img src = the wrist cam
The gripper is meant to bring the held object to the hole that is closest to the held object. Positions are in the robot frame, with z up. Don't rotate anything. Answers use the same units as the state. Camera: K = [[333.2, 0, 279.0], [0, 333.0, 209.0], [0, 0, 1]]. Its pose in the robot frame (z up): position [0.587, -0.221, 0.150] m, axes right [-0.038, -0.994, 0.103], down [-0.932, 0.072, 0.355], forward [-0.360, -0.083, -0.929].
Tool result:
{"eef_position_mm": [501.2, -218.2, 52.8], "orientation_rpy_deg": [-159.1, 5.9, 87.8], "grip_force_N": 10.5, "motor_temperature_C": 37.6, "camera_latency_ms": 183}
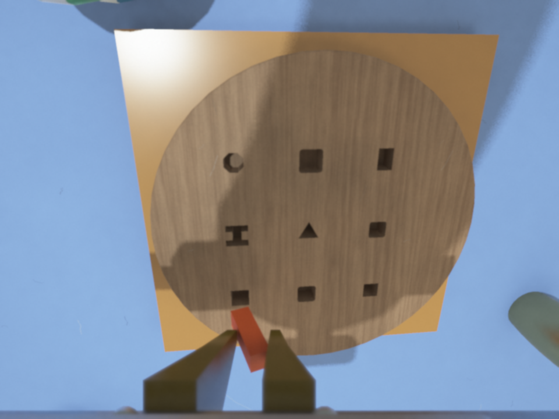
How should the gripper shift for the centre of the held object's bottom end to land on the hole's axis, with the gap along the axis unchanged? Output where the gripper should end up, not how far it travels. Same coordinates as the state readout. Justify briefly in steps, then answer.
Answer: Now at [501.2, -218.2, 52.8]
Move by [0.6, 0.0, 0.0]
x: 501.2 + 0.6 = 501.8
y: -218.2 + 0.0 = -218.2
z: 52.8 + 0.0 = 52.8
Answer: [501.8, -218.2, 52.8]
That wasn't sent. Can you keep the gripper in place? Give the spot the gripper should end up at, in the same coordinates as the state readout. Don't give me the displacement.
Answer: [501.2, -218.2, 52.8]
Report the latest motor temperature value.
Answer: 37.6 C
